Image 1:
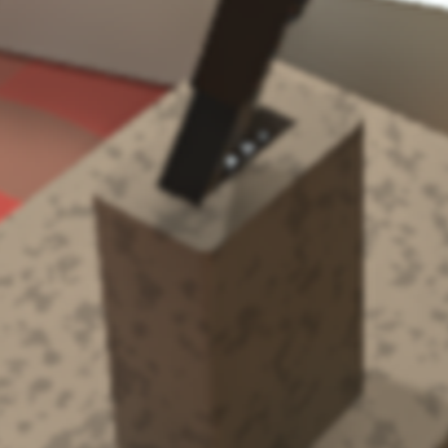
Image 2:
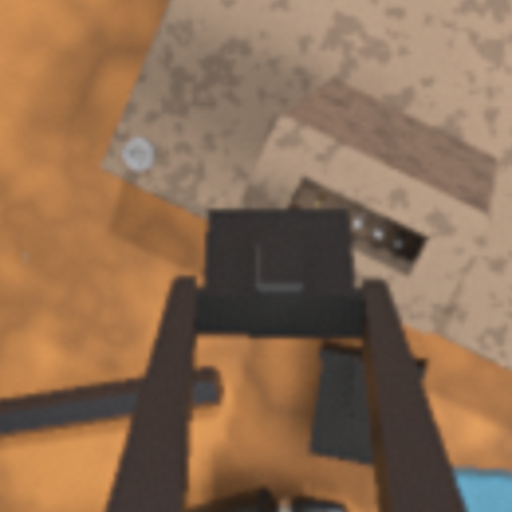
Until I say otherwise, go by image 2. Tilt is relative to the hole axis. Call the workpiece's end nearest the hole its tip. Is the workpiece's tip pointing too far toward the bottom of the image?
No
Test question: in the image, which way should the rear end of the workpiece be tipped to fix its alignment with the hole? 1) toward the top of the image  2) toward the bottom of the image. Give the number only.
1
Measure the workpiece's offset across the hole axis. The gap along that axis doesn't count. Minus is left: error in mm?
-9.4 mm
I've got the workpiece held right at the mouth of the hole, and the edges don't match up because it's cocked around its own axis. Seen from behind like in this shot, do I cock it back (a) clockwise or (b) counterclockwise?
a
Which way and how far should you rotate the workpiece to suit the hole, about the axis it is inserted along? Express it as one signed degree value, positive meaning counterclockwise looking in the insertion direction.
-22°
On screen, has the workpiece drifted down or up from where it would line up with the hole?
Up
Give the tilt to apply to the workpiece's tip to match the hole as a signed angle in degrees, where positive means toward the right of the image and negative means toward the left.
+10°
